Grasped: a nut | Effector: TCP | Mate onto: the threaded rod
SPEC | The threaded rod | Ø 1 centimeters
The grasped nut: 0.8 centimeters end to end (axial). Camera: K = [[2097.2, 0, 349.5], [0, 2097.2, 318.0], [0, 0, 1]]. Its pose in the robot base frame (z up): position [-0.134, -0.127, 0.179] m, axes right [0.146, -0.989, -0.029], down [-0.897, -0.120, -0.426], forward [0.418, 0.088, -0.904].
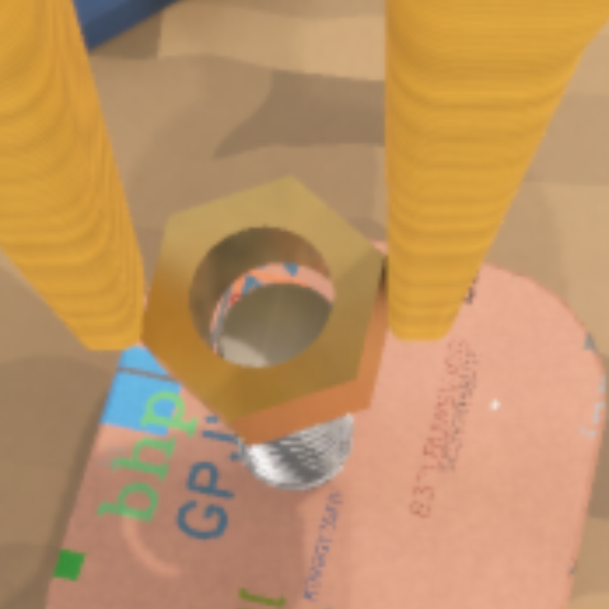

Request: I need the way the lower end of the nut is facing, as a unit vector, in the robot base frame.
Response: [0.16, -0.07, -0.98]
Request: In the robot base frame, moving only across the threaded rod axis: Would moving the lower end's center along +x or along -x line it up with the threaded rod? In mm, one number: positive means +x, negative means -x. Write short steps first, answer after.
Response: Move right ≈ 0.0 mm, along [0.28, -0.96, 0.00]
Move farther from the camera ≈ 0.1 mm, along [0.96, 0.28, 0.00]
x: 0.0 × 0.28 + 0.1 × 0.96 = 0.1 mm
Answer: 0.1
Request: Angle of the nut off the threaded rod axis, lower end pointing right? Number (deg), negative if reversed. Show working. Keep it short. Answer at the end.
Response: Lower end at (279, 329)
10 mm back along its center line: (257, 289)
If it were straight, that would be at (271, 269)
The difference has a component of 16.7 px left
At about 14.29 px/mm, that's 16.7 / 14.29 = 1.2 mm
Its back end leans asin(1.2 / 10) = 7° that way, so its lower end points right
Answer: 7
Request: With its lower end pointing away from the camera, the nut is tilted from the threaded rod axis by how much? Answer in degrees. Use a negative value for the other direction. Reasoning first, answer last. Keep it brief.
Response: Lower end at (279, 329)
10 mm back along its center line: (257, 289)
If it were straight, that would be at (271, 269)
The difference has a component of 17.1 px closer to the camera
At about 12.77 px/mm, that's 17.1 / 12.77 = 1.3 mm
Its back end leans asin(1.3 / 10) = 7° that way, so its lower end points farther from the camera
Answer: 7
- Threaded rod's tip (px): (281, 337)
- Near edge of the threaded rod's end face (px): (289, 395)
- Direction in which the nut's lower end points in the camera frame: [0.13, 0.28, 0.95]
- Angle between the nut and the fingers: 8°
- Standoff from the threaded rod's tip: 1.6 mm
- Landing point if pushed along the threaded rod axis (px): (281, 338)
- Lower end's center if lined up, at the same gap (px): (279, 328)
